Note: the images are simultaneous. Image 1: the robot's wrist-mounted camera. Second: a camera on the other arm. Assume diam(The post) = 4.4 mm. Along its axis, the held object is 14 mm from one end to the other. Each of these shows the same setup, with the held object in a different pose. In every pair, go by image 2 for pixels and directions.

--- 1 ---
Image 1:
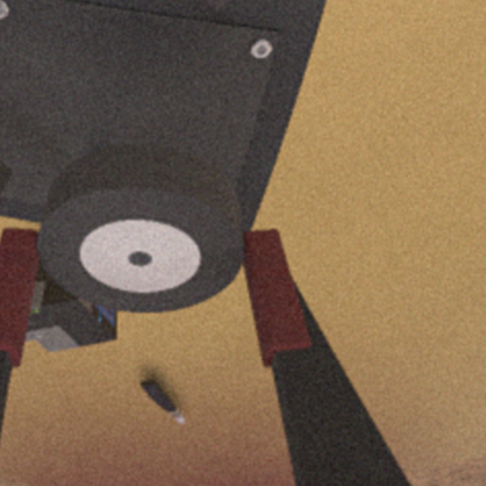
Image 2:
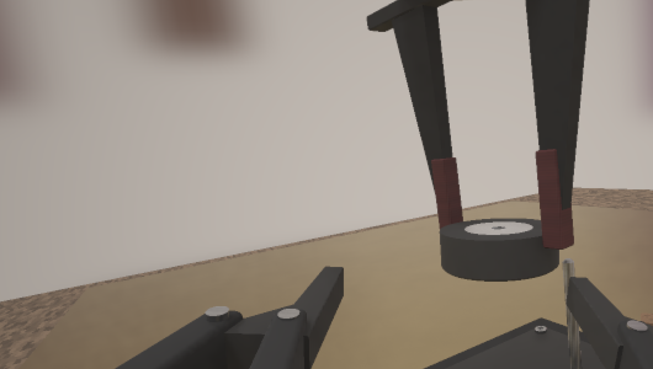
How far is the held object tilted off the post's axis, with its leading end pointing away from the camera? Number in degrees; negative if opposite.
-1
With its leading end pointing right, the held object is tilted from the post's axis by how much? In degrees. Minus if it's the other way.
-4
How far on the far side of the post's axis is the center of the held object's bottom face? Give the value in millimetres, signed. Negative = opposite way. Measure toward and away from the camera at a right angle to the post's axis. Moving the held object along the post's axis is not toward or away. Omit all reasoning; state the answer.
-8.9
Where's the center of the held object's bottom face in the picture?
(499, 264)

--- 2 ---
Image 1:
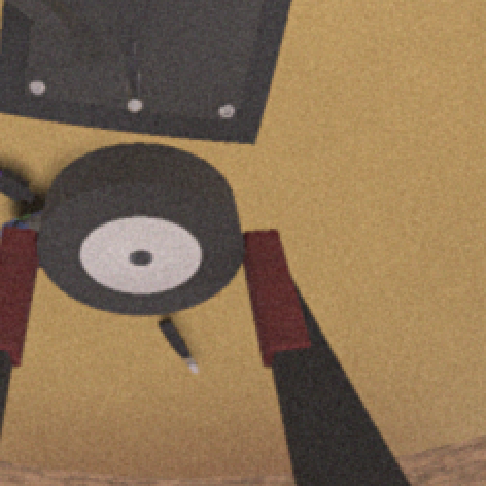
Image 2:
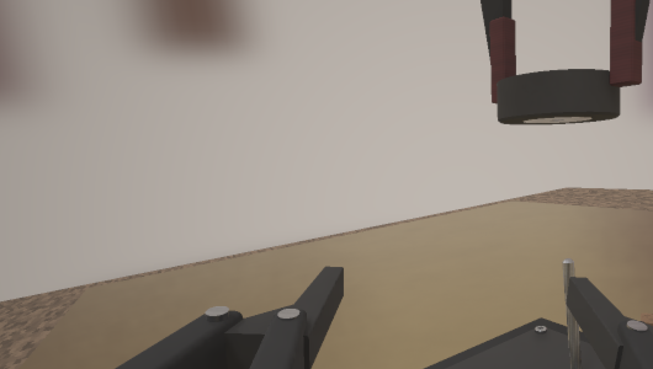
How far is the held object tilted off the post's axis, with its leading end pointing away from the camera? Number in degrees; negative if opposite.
-3
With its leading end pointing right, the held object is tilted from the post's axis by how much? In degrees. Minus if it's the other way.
-4
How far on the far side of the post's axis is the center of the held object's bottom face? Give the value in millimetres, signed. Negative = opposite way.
0.0
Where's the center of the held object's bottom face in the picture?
(557, 120)

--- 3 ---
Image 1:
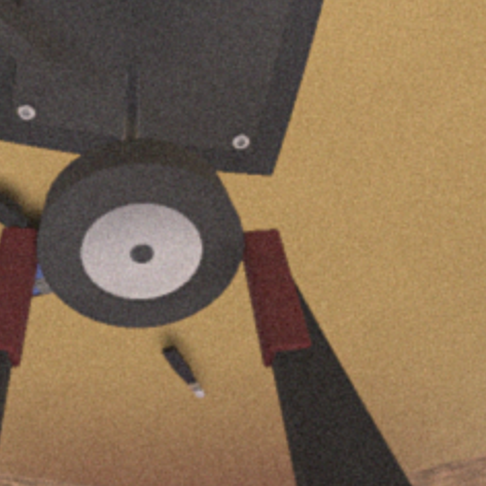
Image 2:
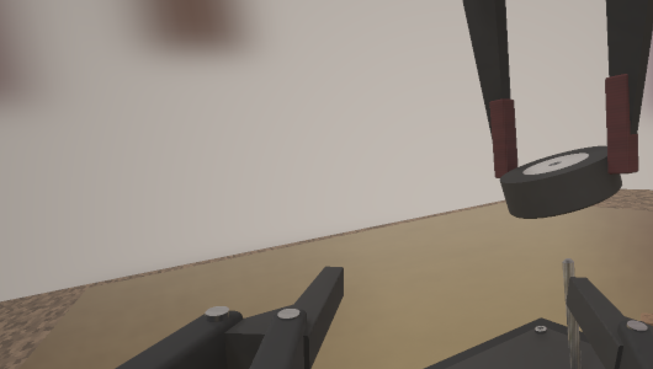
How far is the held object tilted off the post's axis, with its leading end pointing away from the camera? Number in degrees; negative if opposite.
7
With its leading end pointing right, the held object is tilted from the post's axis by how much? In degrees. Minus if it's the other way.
10
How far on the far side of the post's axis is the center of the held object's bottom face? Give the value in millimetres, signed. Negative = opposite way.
3.8
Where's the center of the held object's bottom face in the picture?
(564, 198)
